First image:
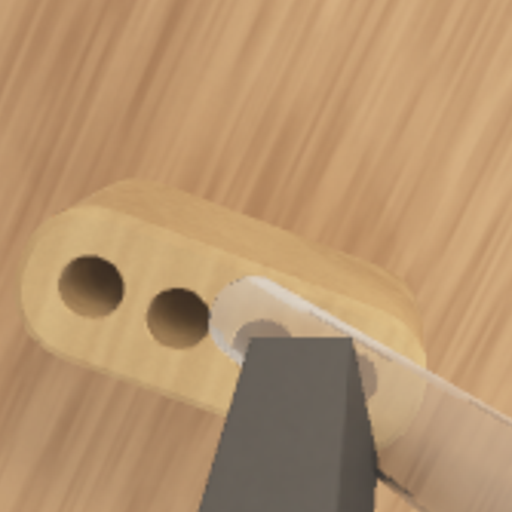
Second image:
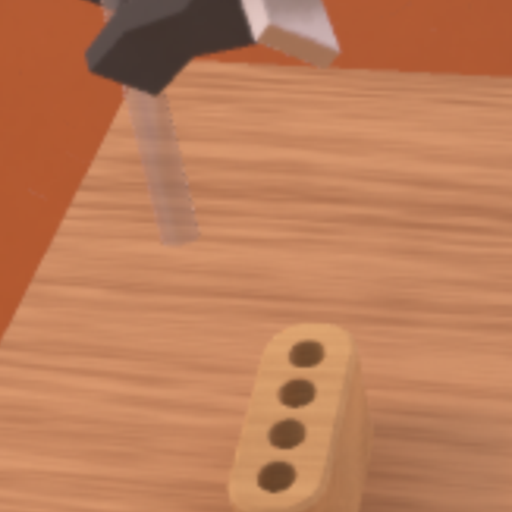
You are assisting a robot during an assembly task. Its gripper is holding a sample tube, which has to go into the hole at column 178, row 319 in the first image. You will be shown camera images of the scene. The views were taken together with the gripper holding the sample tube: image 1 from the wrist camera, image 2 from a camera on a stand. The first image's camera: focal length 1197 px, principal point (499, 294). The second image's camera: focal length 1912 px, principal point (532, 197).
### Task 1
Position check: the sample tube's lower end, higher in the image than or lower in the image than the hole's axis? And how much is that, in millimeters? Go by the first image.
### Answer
13.9 mm higher
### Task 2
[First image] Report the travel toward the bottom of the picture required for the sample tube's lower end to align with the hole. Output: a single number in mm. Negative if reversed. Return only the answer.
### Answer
13.9
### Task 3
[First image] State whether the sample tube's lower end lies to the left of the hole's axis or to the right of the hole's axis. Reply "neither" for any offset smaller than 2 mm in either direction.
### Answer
Right
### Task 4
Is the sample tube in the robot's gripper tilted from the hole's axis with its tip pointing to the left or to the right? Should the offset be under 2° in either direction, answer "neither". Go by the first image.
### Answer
Left
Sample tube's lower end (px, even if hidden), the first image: (248, 316)
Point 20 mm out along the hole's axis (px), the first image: (153, 352)
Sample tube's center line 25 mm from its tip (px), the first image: (330, 373)
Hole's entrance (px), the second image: (287, 433)
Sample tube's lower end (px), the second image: (181, 240)
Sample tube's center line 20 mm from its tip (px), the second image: (162, 163)
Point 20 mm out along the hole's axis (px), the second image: (275, 381)
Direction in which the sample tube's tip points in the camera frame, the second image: [0.17, 0.94, 0.31]
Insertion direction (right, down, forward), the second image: [0.07, 0.74, 0.67]
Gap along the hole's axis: 57.4 mm
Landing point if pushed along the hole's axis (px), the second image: (222, 397)
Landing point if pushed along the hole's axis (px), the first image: (291, 231)
